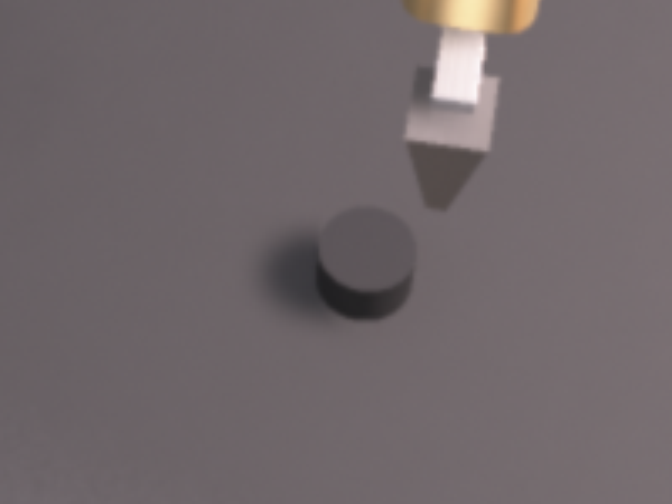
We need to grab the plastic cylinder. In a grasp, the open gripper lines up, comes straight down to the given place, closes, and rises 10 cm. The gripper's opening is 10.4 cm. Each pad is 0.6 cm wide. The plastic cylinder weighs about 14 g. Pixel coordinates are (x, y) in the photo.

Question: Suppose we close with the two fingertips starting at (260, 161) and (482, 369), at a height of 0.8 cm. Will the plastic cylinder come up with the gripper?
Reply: Yes
